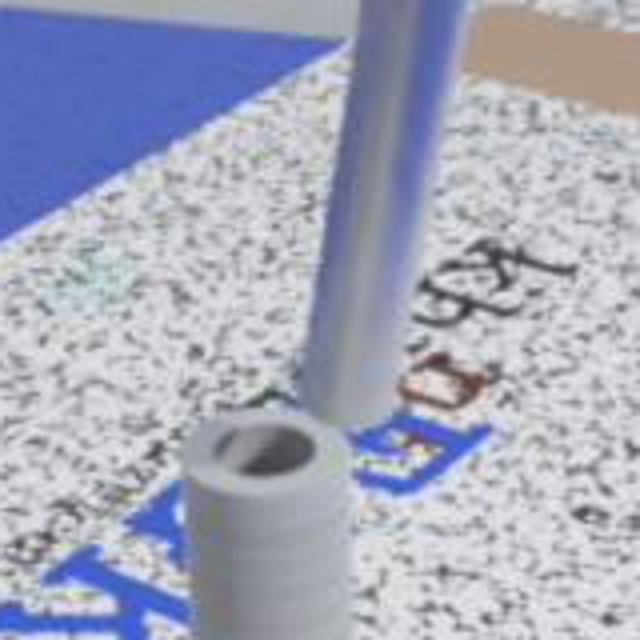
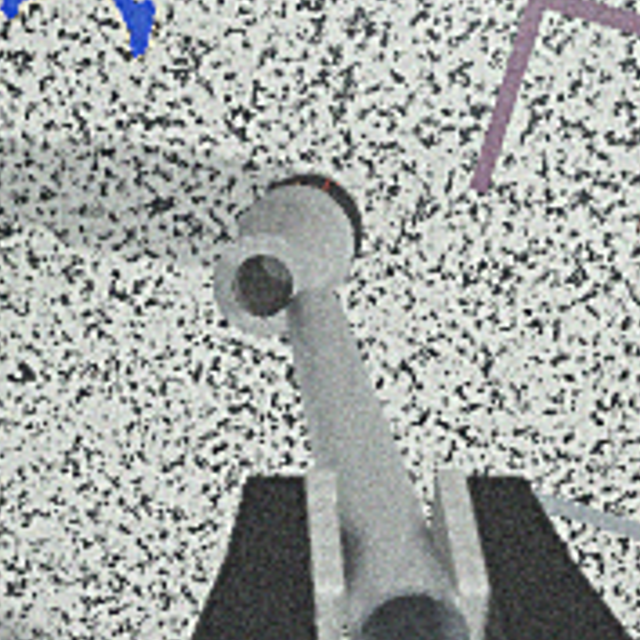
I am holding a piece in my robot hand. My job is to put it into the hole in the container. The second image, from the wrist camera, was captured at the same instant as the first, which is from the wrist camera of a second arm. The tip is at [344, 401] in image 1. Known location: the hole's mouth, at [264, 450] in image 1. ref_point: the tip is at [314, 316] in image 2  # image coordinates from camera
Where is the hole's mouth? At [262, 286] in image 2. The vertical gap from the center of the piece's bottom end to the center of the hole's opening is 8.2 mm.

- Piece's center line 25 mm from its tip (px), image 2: [324, 352]
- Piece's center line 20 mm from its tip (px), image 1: [380, 199]
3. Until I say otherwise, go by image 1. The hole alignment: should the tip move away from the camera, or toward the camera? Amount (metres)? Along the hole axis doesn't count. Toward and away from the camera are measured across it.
0.0058 m away
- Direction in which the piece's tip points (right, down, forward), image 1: [-0.10, 0.81, 0.57]
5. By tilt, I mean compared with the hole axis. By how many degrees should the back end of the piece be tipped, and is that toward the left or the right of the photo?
9°, toward the left.
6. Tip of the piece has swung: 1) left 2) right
1
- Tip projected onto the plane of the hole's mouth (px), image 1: [346, 481]
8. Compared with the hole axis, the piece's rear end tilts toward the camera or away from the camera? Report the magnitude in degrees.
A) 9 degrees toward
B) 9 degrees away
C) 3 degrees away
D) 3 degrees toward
D
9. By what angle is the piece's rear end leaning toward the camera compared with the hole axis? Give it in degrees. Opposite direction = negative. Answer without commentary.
3
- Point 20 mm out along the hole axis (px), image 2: [241, 312]
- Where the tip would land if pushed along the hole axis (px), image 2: [320, 305]
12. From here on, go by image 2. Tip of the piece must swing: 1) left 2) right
2
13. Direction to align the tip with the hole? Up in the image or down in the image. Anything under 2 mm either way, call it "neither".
Up
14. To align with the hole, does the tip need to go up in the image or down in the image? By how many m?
0.0026 m up
